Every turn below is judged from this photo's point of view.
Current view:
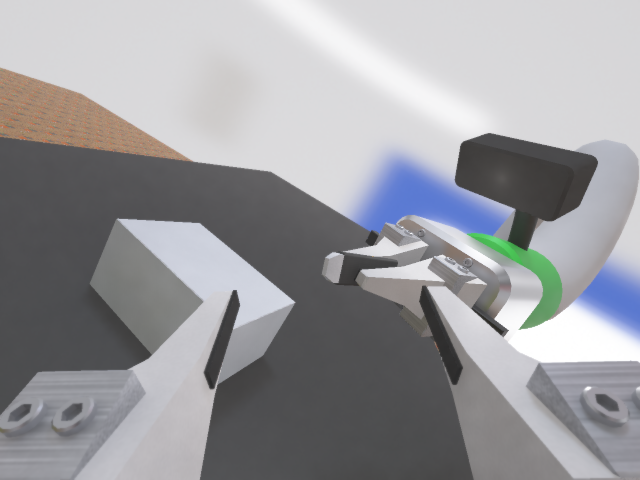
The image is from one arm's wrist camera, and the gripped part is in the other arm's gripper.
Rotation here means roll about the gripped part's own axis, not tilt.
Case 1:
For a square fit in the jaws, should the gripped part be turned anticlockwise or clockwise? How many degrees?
clockwise, 19°
